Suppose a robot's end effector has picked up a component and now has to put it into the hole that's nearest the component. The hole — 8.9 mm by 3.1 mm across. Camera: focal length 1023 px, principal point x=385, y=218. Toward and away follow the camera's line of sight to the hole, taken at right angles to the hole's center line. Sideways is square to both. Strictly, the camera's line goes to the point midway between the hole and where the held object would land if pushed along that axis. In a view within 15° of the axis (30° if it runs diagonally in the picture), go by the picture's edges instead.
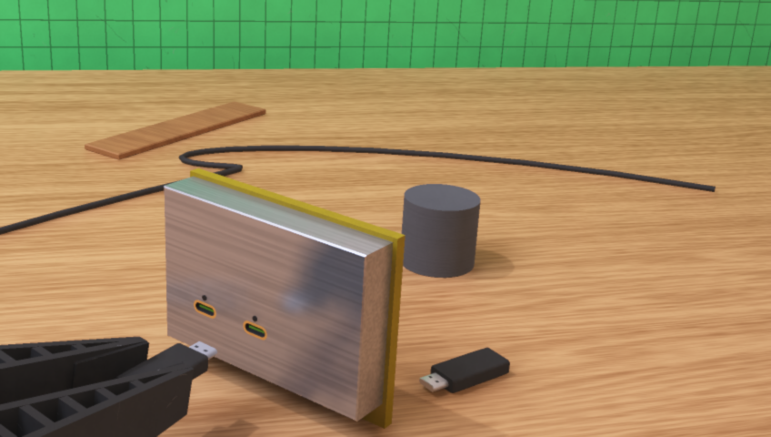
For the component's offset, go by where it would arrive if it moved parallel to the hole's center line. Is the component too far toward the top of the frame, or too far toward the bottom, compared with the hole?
Too far toward the top
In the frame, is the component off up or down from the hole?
up
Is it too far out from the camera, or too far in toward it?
Too far out from the camera, 2.0 mm.
